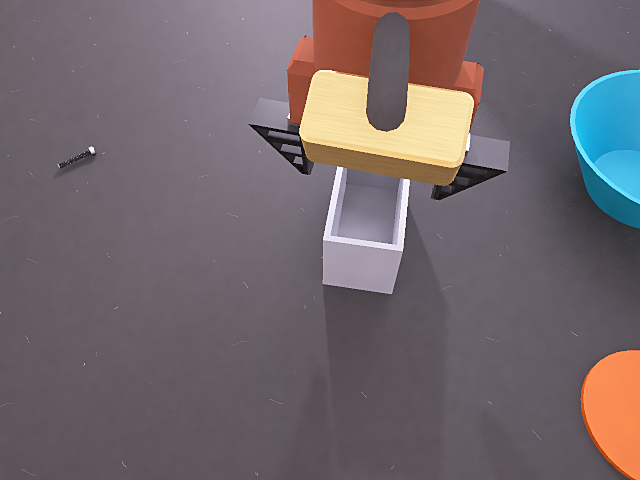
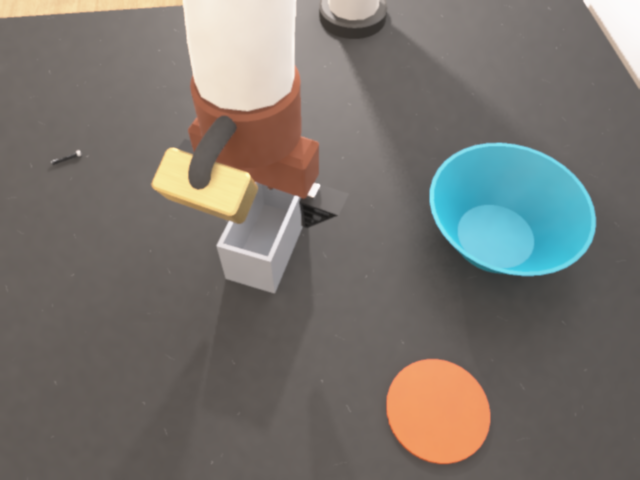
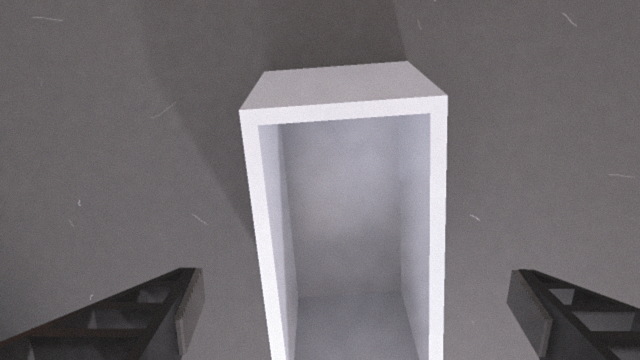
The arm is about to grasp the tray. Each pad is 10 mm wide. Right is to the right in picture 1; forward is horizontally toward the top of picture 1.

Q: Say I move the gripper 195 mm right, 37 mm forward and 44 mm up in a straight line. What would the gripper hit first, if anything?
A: Nothing
